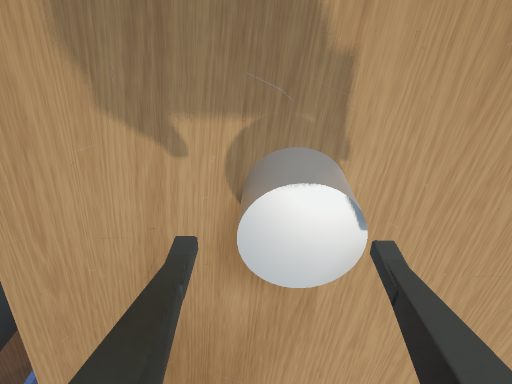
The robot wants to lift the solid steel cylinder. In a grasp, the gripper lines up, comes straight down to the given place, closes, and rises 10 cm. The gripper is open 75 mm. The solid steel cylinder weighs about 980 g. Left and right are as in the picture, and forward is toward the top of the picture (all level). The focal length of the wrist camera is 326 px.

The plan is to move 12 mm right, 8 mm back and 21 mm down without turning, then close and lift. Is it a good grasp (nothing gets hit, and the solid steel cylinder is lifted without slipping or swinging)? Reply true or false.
true

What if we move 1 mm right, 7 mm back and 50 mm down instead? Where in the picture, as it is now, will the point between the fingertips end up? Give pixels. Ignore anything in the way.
(281, 201)

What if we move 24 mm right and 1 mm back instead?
(339, 247)

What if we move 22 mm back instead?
(281, 281)
